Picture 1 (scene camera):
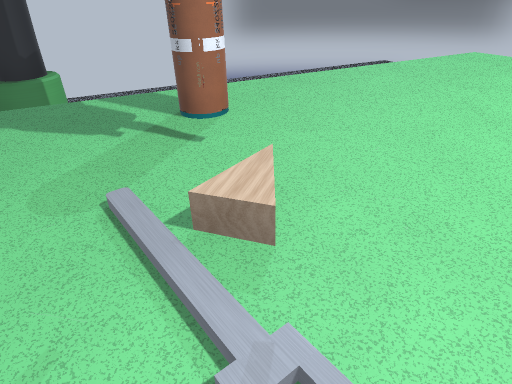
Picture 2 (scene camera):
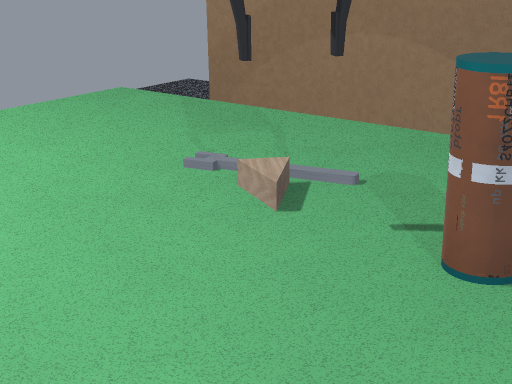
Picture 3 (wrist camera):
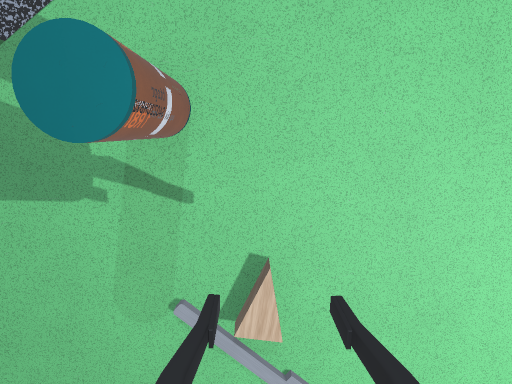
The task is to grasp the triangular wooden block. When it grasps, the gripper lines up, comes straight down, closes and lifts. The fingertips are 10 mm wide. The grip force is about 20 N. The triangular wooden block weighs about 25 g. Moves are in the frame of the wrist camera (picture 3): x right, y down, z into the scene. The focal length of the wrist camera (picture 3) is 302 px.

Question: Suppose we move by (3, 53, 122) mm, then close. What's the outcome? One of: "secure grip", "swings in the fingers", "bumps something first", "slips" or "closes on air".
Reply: secure grip

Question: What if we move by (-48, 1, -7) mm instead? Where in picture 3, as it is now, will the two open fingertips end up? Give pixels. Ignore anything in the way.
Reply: (127, 309) and (242, 310)

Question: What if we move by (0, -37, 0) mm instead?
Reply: (219, 236) and (329, 237)

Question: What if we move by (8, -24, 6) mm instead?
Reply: (234, 255) and (340, 257)

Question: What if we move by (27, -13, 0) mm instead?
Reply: (269, 279) and (379, 281)

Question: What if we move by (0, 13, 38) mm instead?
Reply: (226, 301) and (316, 301)

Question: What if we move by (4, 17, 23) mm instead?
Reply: (231, 315) and (327, 316)

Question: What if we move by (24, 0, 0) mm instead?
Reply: (263, 302) and (373, 303)

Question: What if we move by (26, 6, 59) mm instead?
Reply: (264, 281) and (345, 282)
